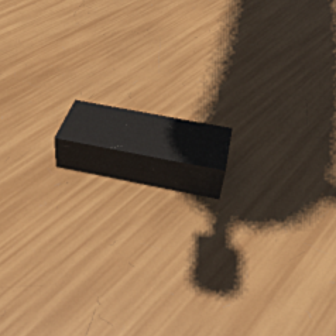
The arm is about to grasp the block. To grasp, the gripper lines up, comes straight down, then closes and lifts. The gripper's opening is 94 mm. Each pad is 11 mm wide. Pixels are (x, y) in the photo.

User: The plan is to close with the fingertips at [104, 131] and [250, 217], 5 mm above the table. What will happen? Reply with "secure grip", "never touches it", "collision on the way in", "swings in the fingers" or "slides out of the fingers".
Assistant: collision on the way in
